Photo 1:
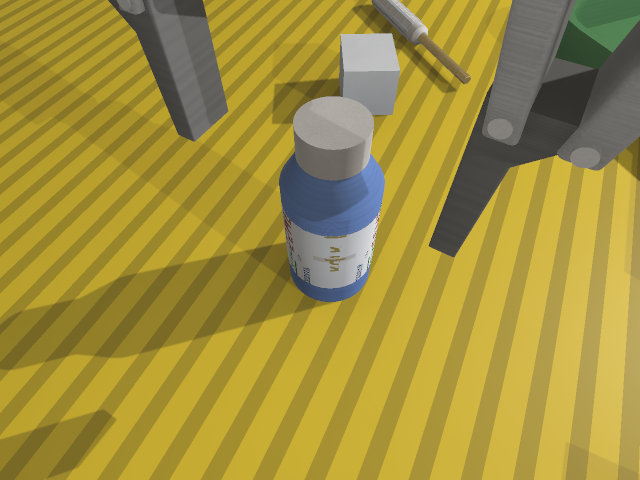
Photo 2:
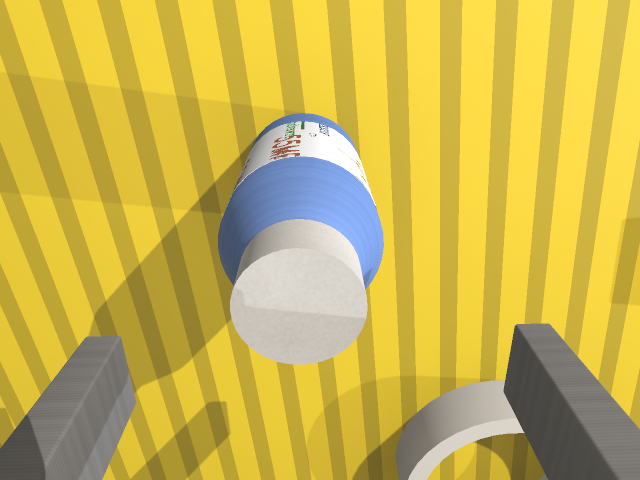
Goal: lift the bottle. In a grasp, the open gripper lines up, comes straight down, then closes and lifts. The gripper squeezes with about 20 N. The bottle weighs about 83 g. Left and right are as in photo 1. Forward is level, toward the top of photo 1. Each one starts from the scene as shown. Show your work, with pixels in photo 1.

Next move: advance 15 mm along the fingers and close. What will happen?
Open fingertips: (220, 156) and (429, 250)
Their height above the table: 77 mm
Way in: clear.
The fingers overlap it by 20 mm from their tips.
They meet a corner or a slope.
That's too steep for friction to hold.
Answer: It slips out of the fingers as they lift.

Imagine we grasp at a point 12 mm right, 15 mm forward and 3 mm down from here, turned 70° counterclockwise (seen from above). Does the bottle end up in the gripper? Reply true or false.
Open fingertips: (245, 205) and (431, 96)
Their height above the table: 89 mm
Way in: clear.
The fingers overlap it by 8 mm from their tips.
Width at the pads: 27 mm
Once gripped, the pads press on it head-on.
Weight: about 83 g
Center of mass: (330, 217), 6 mm horizontally from the middle of where it's gripped
The pads can hold that.
Answer: true

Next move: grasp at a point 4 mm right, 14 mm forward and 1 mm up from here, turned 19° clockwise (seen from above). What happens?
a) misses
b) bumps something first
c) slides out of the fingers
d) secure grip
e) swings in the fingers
Open fingertips: (254, 80) and (422, 211)
Their height above the table: 93 mm
Way in: clear.
The fingers overlap it by 4 mm from their tips.
Width at the pads: 27 mm
Once gripped, the pads press on it head-on.
Weight: about 83 g
Center of mass: (330, 217), 4 mm horizontally from the middle of where it's gripped
The pads can hold that.
Answer: d

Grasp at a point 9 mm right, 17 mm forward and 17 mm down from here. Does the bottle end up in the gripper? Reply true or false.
Open fingertips: (248, 131) and (446, 213)
Their height above the table: 75 mm
Way in: clear.
The fingers overlap it by 22 mm from their tips.
Width at the pads: 33 mm
Once gripped, the pads press on it about 30° from head-on.
Weight: about 83 g
Center of mass: (330, 217), 1 mm horizontally from the middle of where it's gripped
The pads can hold that.
Answer: true

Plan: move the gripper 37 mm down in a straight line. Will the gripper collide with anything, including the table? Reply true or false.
Path of the gripper's tip: (315, 169) to (317, 234)
Height above the table: 92 mm to 55 mm
Nothing is in the way.
Answer: false

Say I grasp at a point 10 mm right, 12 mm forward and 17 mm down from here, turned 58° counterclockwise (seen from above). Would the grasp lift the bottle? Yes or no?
Open fingertips: (235, 219) and (435, 140)
Their height above the table: 75 mm
Way in: clear.
The fingers overlap it by 22 mm from their tips.
Width at the pads: 33 mm
Once gripped, the pads press on it about 30° from head-on.
Weight: about 83 g
Center of mass: (330, 217), 6 mm horizontally from the middle of where it's gripped
The pads can hold that.
Answer: Yes

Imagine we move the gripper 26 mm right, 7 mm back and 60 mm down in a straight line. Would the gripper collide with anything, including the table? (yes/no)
Path of the gripper's tip: (315, 169) to (376, 276)
Height above the table: 92 mm to 32 mm
After 49 mm, a finger hits the bottle at (284, 166).
Answer: yes

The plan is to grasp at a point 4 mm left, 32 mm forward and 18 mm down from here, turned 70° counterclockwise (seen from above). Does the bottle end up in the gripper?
Open fingertips: (215, 194) and (383, 100)
Their height above the table: 74 mm
Way in: clear.
The fingers overlap it by 23 mm from their tips.
They meet a corner or a slope.
That's too steep for friction to hold.
Answer: No
